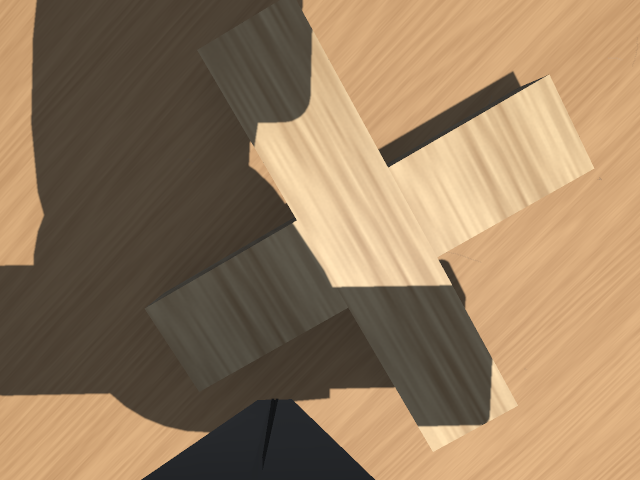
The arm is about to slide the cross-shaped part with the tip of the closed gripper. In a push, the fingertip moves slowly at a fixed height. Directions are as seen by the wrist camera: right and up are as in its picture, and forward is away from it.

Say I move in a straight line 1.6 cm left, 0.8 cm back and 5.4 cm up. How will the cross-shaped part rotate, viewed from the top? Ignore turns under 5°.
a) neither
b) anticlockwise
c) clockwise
c
